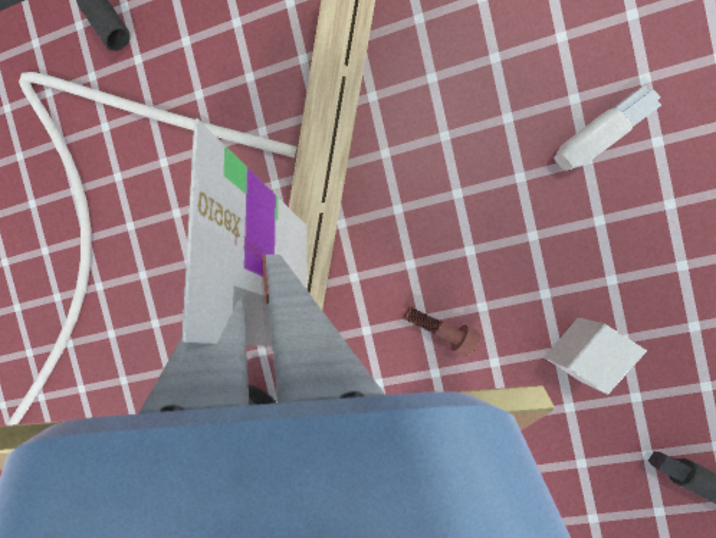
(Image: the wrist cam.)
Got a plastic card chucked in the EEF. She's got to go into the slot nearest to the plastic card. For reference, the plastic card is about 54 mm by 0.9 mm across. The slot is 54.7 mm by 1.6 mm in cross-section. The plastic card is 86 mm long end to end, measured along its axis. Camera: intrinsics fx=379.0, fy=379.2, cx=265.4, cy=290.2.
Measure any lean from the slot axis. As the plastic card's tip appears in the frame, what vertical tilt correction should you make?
Tip tilted up
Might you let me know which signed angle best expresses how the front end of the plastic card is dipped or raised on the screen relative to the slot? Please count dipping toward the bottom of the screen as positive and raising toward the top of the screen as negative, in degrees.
+13.0°
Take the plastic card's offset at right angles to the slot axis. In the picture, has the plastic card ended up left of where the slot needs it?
Yes
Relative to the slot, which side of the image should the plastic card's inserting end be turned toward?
Left
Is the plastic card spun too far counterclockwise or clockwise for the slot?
Counterclockwise
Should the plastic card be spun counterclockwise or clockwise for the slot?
Clockwise
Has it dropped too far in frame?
Yes
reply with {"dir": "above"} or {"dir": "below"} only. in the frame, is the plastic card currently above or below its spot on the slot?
{"dir": "below"}
